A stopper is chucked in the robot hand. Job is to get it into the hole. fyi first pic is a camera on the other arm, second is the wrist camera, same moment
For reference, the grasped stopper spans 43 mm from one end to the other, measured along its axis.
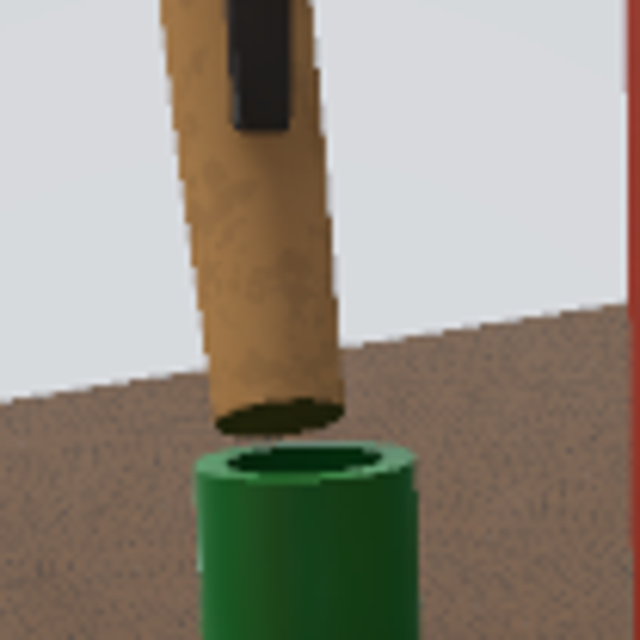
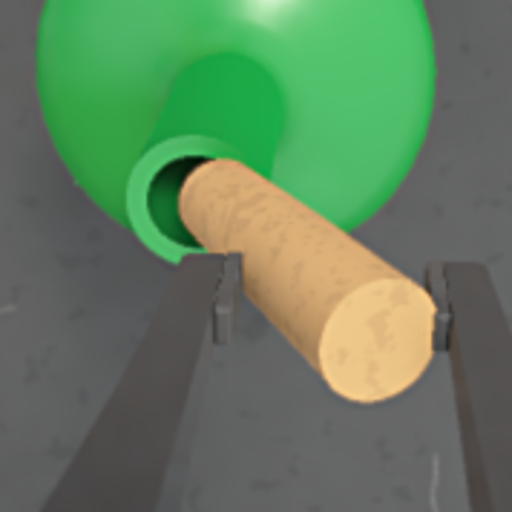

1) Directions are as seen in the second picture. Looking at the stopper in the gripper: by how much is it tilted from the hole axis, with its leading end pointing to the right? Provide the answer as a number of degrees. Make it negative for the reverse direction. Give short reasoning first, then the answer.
Leading end at (219,200)
30 mm back along its center line: (323,291)
If it were straight, that would be at (192,301)
The difference has a component of 123.8 px to the right
At about 9.97 px/mm, that's 123.8 / 9.97 = 12.4 mm
Its tail end leans asin(12.4 / 30) = 24° that way, so its leading end points to the left
So: -24
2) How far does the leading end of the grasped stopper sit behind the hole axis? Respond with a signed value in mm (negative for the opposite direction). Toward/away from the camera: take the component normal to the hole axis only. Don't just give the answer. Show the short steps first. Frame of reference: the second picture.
The second picture: leading end at (219,200), hole at (196,202)
The first picture: leading end at (280,418), hole at (304,460)
Let g be the gap along the axis, d the offset away from the second picture's camera, and s the offset to the right in the second picture
s ≈ 2.7 mm
In the second picture it looks -1.1 mm out along the axis: 0.35 g + 0.93 d - 0.02 s = -1.1
In the first picture it looks 3.2 mm out along the axis: 0.98 g - 0.03 d + 0.17 s = 3.2
Solving: g = 2.7 mm, d = -2.2 mm
So: -2.2
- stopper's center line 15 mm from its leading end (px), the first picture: (260,233)
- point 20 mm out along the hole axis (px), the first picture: (294,196)
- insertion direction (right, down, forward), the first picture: [0.04, 0.97, 0.25]
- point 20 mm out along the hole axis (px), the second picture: (176,264)
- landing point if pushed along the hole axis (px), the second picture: (221,192)
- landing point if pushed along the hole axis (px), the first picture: (281,454)
